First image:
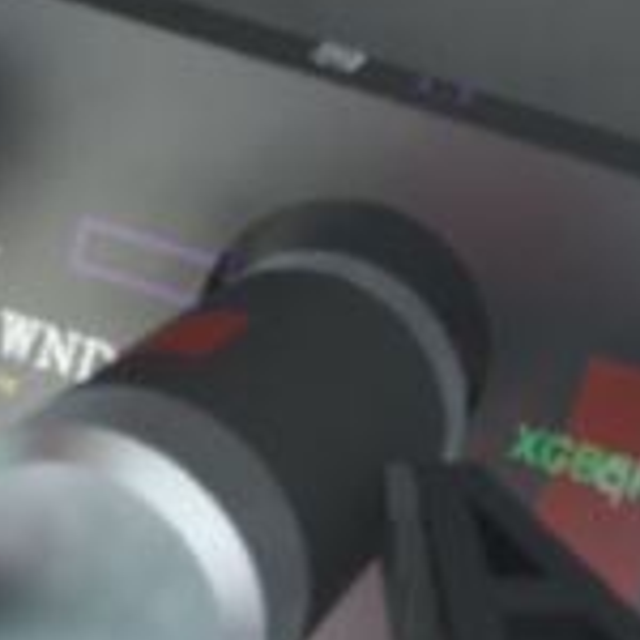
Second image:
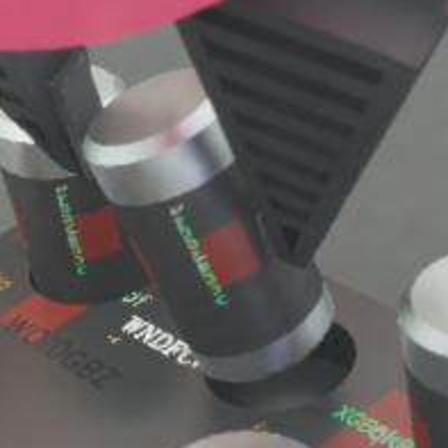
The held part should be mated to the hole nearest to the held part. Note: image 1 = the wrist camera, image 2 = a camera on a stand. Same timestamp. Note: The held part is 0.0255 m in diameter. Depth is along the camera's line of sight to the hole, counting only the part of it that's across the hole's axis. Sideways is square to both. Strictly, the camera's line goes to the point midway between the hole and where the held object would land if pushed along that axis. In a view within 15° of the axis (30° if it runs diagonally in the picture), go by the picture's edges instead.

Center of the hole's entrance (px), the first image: [339, 345]
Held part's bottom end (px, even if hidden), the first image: [332, 385]
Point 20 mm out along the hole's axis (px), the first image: [310, 408]
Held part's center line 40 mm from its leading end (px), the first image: [126, 569]
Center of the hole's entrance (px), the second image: [279, 359]
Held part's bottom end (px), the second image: [269, 340]
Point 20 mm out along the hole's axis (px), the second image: [262, 266]
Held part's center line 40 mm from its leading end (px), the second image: [170, 145]
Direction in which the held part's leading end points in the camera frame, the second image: [0.34, 0.74, 0.58]
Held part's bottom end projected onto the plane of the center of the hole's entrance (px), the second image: [274, 367]
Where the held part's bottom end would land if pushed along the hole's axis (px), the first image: [340, 367]

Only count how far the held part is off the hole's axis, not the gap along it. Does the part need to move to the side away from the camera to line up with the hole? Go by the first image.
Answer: No

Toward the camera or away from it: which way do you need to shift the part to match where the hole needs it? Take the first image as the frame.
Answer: Toward

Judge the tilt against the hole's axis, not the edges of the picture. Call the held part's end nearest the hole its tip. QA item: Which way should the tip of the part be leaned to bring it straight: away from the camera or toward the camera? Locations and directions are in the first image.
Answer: The tip should be leaned 9° away from the camera.

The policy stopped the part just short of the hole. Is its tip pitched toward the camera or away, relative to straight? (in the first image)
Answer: Its tip is pitched toward the camera.
